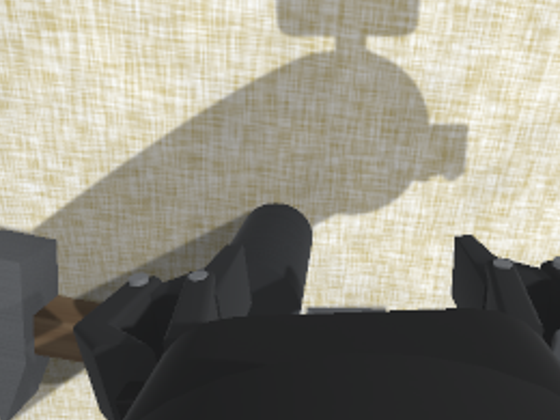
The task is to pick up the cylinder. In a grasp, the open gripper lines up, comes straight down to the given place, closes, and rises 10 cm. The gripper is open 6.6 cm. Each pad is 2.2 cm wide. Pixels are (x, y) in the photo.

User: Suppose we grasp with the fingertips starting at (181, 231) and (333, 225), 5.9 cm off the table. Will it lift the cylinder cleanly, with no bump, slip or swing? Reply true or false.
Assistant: false
